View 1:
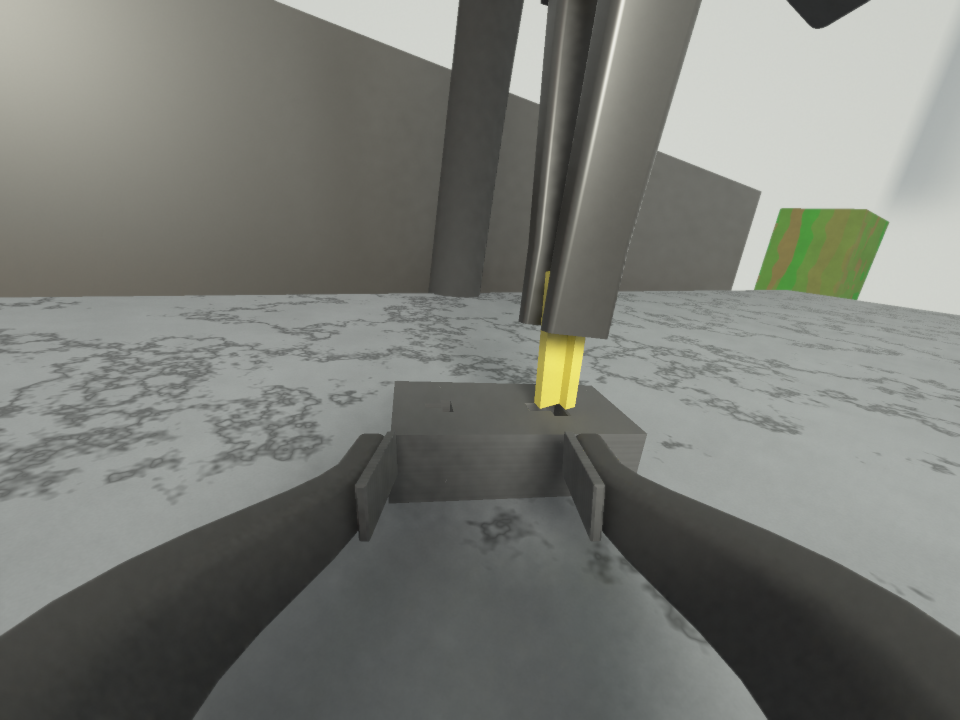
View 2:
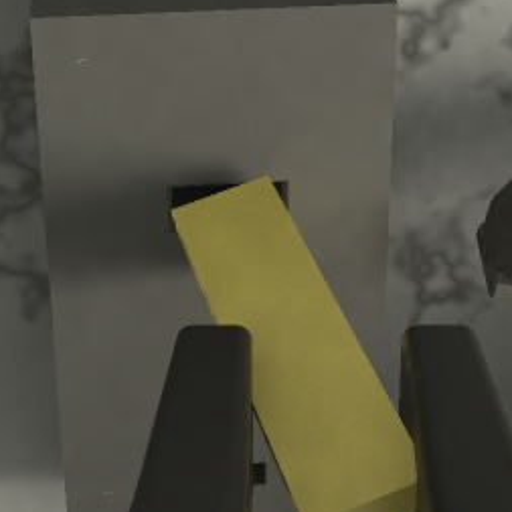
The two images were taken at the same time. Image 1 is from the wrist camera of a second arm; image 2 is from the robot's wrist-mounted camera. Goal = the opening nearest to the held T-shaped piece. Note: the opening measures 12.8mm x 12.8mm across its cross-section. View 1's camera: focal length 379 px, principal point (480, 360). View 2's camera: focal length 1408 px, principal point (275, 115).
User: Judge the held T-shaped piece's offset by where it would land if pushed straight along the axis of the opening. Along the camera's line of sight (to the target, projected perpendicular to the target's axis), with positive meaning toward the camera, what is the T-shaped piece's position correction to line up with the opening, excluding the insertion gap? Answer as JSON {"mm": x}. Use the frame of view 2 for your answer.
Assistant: {"mm": -2}

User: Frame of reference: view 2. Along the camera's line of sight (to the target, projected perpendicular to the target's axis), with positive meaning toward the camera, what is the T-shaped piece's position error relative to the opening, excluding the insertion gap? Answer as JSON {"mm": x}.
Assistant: {"mm": 2}

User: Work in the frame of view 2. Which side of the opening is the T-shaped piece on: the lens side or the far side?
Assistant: the lens side

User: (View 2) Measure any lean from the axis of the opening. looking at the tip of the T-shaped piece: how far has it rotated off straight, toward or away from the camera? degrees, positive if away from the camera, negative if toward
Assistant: -9°

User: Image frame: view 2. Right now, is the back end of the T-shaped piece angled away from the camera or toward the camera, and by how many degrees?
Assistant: Away from the camera, 9 degrees

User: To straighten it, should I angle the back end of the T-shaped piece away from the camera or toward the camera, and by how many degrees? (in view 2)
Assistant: Toward the camera, 9 degrees

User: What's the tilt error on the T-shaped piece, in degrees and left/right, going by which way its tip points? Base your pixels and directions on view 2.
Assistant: 9° left

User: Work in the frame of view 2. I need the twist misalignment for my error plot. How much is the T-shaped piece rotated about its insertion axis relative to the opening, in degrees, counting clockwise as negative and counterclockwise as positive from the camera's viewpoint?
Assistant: 14°
